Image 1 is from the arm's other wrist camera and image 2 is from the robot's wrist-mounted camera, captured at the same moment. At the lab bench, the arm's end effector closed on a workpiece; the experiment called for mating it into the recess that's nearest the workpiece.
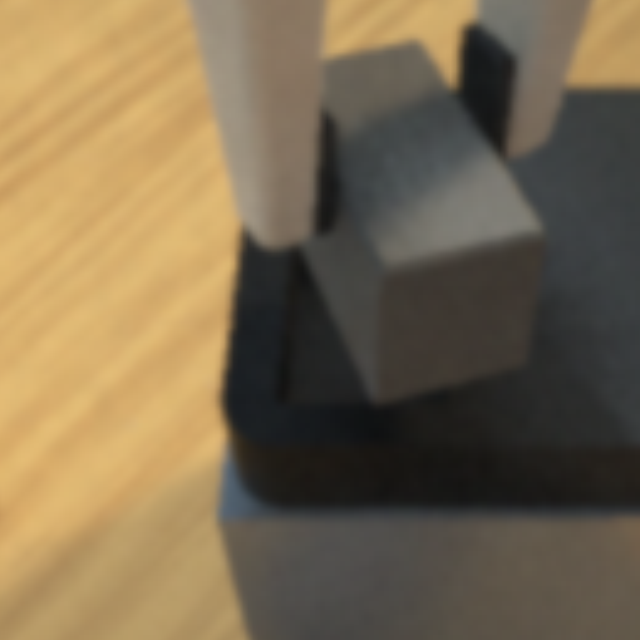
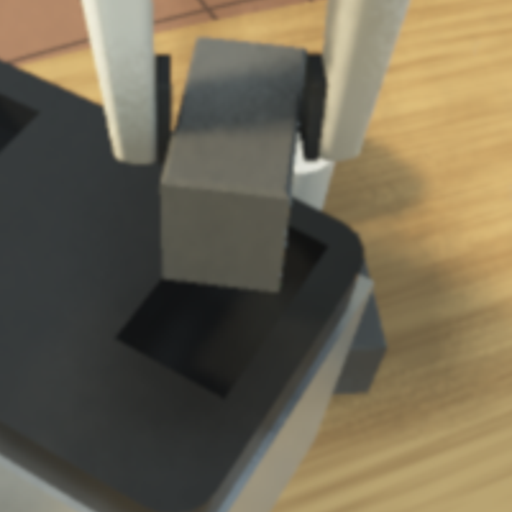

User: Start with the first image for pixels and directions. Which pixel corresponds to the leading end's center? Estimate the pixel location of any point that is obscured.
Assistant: [395, 280]
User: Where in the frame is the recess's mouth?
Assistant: [366, 289]
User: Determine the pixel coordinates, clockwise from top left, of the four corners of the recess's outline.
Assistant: [295, 193], [446, 189], [447, 401], [275, 403]
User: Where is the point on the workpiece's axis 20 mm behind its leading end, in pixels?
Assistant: [402, 158]
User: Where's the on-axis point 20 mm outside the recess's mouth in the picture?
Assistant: [355, 176]
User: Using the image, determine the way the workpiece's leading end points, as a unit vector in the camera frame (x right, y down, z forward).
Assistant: [0.01, 0.54, 0.84]
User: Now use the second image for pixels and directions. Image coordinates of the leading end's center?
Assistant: [234, 208]
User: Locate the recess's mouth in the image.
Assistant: [226, 289]
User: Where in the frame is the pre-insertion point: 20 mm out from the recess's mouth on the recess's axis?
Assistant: [239, 214]
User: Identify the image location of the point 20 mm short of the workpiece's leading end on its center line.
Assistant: [239, 119]
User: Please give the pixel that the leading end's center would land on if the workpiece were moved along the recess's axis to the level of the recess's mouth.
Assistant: [227, 246]
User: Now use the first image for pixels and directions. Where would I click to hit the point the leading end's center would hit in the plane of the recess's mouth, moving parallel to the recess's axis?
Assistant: [399, 337]
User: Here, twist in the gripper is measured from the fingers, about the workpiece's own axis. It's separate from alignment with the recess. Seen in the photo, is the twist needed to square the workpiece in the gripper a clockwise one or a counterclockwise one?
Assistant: It's a counterclockwise twist.
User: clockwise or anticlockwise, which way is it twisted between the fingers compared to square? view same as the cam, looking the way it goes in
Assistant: clockwise
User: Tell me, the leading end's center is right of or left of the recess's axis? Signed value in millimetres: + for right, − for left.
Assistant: 4
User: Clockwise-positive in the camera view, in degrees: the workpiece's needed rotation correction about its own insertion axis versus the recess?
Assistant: 22.0°
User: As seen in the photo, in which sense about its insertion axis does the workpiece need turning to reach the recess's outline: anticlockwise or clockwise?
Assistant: clockwise
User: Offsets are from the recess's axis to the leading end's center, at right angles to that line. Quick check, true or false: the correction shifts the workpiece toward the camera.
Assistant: False
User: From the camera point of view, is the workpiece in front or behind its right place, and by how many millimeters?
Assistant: In front, 9 mm
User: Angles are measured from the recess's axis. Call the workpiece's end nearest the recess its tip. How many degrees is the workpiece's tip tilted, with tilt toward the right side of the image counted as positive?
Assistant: -5.0°
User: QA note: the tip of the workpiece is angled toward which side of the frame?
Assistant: Left
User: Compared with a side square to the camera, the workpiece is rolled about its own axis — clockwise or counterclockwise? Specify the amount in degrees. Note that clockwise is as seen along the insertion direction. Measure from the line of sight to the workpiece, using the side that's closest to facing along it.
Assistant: Counterclockwise, 23.3 degrees
